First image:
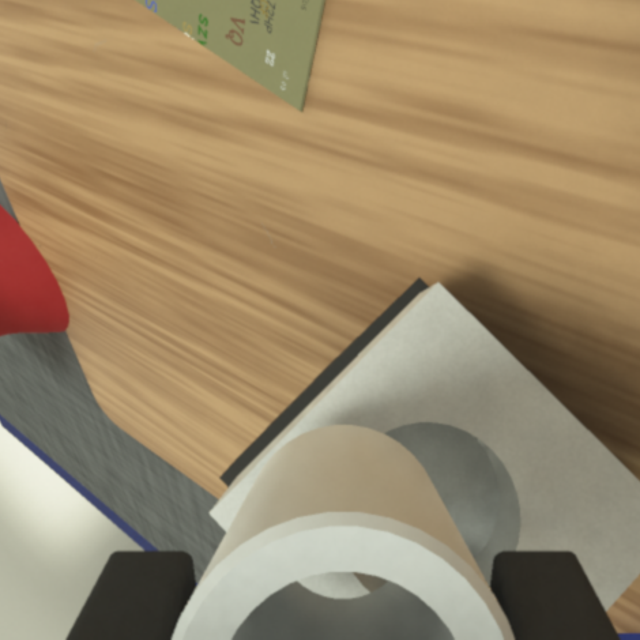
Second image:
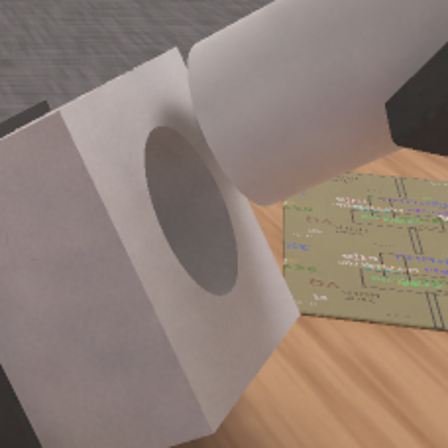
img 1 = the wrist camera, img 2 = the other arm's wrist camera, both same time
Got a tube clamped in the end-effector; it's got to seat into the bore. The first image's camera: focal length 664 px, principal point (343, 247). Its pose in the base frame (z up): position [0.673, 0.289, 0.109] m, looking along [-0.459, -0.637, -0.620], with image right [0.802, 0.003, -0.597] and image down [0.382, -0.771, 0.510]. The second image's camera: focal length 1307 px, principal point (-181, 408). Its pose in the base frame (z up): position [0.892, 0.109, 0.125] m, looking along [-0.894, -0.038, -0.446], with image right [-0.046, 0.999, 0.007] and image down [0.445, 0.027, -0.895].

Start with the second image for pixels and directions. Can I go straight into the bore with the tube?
No. Move the tube 11.8 mm down in the image and 10.9 mm towards the camera. Then push it straight in.
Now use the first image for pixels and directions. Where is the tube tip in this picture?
(343, 525)
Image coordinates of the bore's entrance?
(428, 516)
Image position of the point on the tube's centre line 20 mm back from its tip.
(343, 568)
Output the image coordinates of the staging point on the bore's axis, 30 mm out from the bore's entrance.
(455, 572)
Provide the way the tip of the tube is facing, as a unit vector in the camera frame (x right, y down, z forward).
[0.00, 0.11, 0.99]
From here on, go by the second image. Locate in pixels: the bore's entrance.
(192, 210)
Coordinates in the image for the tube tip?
(235, 123)
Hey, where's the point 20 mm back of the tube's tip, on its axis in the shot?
(334, 75)
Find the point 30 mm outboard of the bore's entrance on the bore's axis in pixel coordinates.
(345, 145)
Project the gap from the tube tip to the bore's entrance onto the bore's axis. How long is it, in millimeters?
10.2 mm
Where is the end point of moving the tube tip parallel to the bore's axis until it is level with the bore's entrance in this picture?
(188, 145)
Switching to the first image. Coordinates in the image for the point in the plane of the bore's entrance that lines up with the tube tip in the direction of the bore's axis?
(343, 510)
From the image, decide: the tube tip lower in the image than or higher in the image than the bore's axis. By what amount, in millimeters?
1.1 mm higher
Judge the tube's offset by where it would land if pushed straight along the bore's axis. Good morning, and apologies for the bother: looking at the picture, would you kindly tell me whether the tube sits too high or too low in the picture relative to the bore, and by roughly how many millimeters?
Too high, by 1.1 mm
